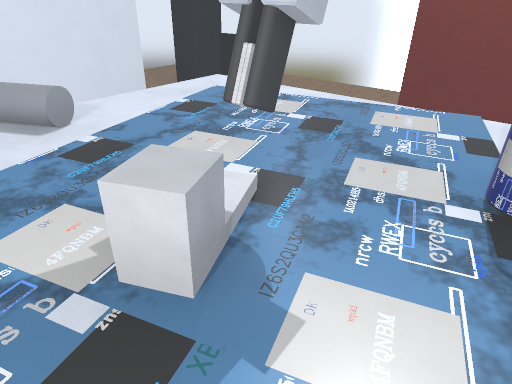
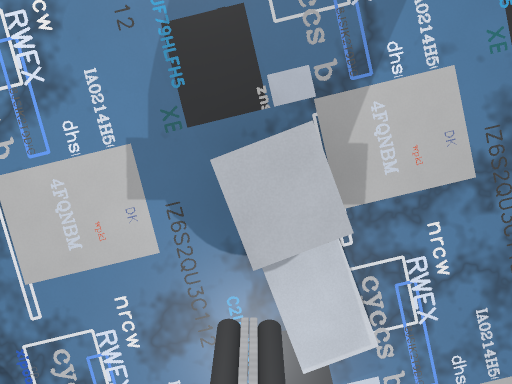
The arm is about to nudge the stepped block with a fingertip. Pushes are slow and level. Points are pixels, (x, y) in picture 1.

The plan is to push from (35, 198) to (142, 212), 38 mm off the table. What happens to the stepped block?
It slides, and turns counterclockwise by about 25° (seen from above).
